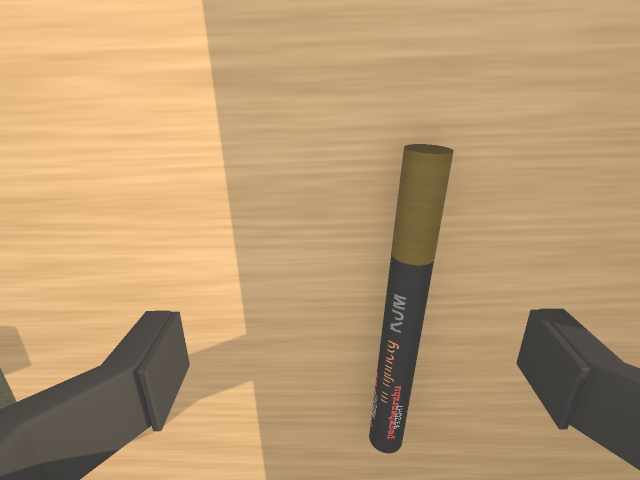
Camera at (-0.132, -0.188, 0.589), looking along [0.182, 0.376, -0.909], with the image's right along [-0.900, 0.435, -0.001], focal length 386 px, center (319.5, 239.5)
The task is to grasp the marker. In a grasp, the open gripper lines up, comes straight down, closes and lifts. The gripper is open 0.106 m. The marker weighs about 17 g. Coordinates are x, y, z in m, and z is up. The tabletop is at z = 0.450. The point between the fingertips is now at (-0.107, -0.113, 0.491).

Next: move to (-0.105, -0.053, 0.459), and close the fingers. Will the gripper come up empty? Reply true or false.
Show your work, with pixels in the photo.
Open fingertips: (279, 388) and (515, 387)
Their height above the table: 0.009 m
Way in: clear.
The fingers overlap it by 0.007 m from their tips.
Width at the pads: 0.015 m
Once gripped, the pads press on it about 10° from head-on.
Weight: about 17 g
Center of mass: (403, 319), 0.037 m horizontally from the middle of where it's gripped
The pads can hold that.
Answer: false

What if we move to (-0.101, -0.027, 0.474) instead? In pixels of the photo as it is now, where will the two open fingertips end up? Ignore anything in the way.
(296, 459) and (537, 458)

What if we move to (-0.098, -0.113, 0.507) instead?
(141, 386) and (518, 384)
